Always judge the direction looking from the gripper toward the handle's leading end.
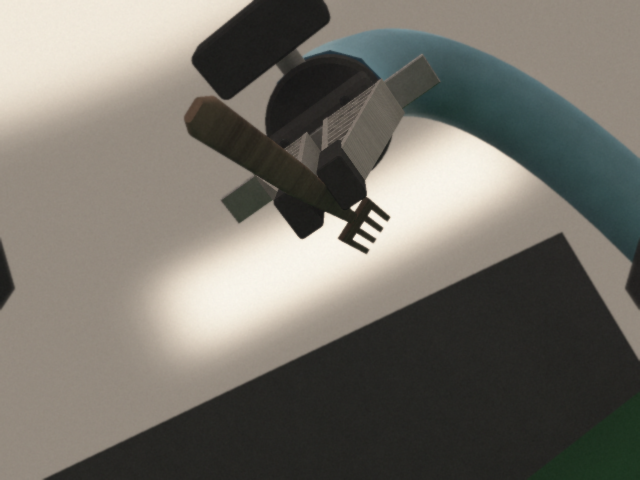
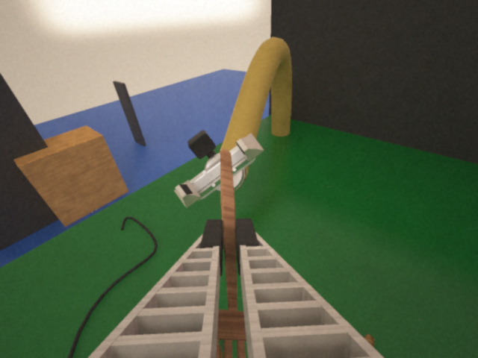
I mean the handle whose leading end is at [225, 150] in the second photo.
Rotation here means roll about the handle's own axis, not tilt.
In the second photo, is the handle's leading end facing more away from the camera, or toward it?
Away
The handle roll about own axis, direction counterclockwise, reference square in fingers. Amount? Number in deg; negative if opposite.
-25
